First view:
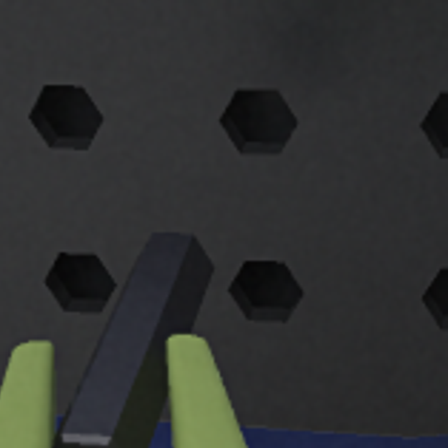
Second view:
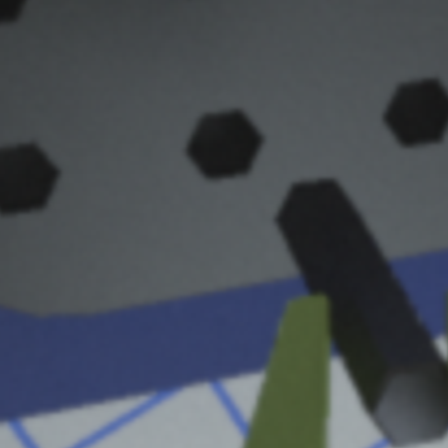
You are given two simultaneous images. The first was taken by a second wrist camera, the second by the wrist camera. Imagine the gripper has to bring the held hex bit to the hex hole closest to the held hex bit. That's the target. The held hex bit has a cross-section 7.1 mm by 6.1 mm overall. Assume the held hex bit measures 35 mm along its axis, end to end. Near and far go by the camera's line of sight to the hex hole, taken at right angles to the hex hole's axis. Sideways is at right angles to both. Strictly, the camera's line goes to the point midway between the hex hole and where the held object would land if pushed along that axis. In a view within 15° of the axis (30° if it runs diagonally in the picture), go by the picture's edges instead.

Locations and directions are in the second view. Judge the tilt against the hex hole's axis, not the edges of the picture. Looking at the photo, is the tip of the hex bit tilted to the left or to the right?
To the right.
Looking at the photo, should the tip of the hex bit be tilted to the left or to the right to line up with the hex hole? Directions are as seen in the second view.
To the left.
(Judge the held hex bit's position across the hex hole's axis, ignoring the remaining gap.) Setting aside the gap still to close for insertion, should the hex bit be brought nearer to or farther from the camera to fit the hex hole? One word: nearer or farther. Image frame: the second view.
farther
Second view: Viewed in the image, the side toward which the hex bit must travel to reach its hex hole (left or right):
Left
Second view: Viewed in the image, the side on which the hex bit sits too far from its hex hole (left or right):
Right
